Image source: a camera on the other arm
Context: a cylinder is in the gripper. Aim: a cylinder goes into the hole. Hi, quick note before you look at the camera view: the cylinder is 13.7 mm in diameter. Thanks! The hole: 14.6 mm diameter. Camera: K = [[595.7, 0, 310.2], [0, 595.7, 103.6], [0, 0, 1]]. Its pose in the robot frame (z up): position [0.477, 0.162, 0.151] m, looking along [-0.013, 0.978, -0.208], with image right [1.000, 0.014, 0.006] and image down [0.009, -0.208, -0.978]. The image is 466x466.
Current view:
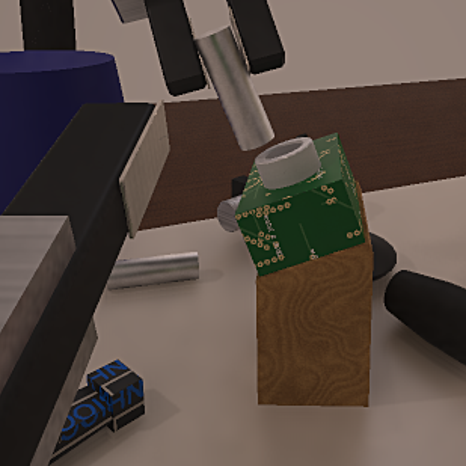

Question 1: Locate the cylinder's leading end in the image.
(257, 141)

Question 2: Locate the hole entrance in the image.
(283, 149)

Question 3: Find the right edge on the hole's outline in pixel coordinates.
(301, 142)

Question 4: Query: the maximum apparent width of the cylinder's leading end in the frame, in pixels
37

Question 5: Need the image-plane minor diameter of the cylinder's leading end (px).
11

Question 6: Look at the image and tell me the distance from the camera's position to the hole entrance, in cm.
22.0 cm

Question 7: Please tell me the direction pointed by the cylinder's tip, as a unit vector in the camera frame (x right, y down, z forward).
[0.35, 0.90, 0.28]

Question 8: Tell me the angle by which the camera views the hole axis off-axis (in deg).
76

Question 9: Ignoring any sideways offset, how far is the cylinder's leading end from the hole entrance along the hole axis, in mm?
5.3 mm

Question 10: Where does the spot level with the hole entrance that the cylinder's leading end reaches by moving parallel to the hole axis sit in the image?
(262, 154)

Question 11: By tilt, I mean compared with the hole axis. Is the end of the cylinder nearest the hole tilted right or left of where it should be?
right

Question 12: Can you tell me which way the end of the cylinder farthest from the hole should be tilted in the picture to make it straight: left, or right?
Right

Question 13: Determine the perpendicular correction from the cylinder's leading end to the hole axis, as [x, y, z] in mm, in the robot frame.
[7.9, -3.2, 2.9]

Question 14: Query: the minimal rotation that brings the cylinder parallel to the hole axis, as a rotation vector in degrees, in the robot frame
[-5, 1, -2]

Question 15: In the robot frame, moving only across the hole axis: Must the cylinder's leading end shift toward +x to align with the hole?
Yes

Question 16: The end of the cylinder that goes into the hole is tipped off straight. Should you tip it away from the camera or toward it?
toward

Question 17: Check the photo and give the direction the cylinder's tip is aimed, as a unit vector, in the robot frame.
[0.35, 0.09, -0.93]

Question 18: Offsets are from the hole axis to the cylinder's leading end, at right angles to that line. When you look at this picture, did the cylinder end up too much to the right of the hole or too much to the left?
left

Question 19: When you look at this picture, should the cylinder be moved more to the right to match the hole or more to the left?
right

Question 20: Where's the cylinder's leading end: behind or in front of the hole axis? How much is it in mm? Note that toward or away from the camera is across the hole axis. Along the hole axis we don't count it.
Hard to tell from this view: somewhere between 0.0 mm and 10.0 mm behind. A closer look or another angle would help.
